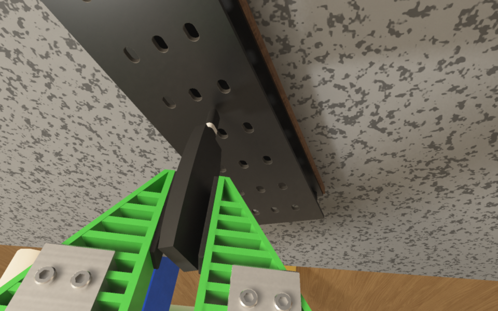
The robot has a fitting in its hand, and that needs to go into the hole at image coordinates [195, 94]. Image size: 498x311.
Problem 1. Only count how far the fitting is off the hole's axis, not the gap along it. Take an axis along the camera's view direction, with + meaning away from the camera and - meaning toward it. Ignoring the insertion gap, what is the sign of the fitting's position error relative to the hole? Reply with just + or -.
+
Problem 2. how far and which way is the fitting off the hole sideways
10.1 mm right
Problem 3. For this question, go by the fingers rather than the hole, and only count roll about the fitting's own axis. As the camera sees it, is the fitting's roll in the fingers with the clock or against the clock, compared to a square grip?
against the clock
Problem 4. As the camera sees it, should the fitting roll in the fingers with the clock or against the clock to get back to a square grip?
with the clock
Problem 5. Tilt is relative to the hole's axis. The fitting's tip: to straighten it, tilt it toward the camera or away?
Toward, by 8°.
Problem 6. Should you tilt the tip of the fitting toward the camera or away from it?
toward
